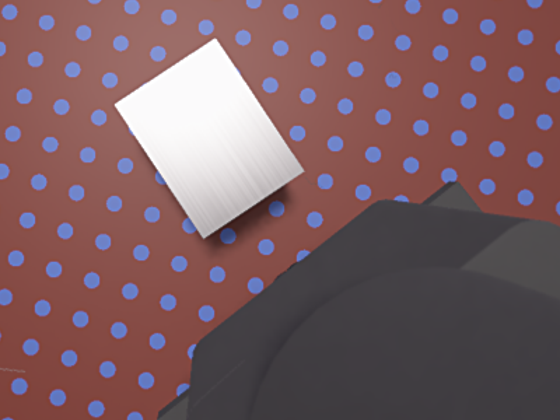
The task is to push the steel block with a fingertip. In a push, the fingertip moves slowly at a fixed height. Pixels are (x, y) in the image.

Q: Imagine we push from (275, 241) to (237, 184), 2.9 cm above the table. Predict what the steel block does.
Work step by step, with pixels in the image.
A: In the image, it goes mostly up.
The center of mass is at (209, 142).
The push's line passes through the center of mass.
Pushing up, through the center of mass, slides it with almost no turn.
Answer: It slides along with almost no turn.
